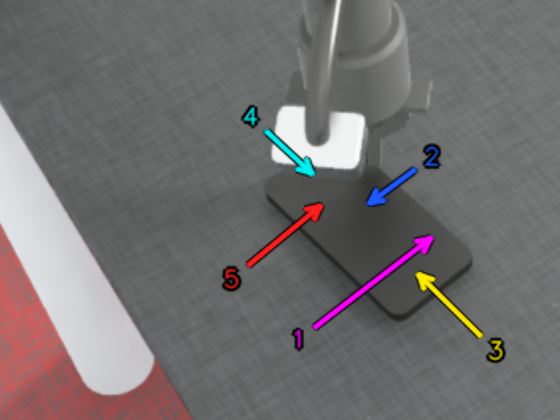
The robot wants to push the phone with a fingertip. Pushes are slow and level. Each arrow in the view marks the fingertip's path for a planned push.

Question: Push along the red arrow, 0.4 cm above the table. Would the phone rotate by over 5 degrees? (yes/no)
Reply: yes
